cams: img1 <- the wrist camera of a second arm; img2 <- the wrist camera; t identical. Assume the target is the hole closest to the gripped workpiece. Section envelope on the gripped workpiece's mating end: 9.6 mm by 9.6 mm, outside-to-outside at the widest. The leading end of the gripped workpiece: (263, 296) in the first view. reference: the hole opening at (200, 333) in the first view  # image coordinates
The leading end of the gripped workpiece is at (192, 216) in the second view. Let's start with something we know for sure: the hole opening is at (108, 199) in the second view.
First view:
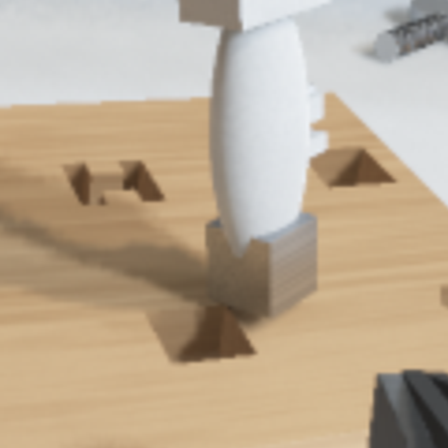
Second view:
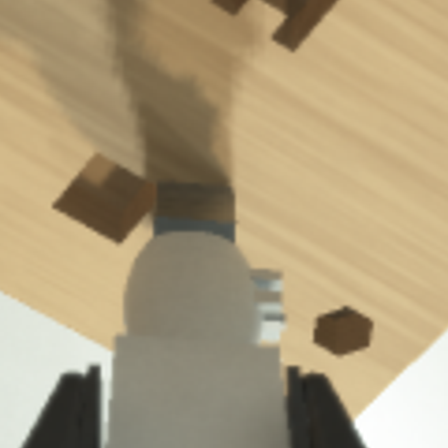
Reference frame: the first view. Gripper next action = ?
Swing the gripped workpiece's back end 9 deg to the right and 6 deg toward the viewer, pivoting on its tip. Turn it 30 deg clockwise, as seen from its back end. Move the gripped workpiece 7 mm to the left and 8 mm toward the viewer. Then guide it straight in.
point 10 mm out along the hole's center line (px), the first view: (210, 261)
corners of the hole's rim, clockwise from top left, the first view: (143, 312), (226, 304), (258, 354), (171, 364)
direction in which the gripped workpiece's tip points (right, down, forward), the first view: [0.06, 0.95, 0.30]
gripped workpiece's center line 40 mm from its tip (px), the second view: (193, 402)
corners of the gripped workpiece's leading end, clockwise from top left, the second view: (159, 180), (231, 186), (225, 252), (153, 246)
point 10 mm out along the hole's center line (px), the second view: (103, 251)
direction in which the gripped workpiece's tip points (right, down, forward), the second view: [0.02, -0.25, 0.97]
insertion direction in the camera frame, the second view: [0.03, -0.44, 0.90]
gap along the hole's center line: 1 mm
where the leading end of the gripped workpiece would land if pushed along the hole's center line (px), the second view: (192, 211)
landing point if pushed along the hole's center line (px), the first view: (261, 303)
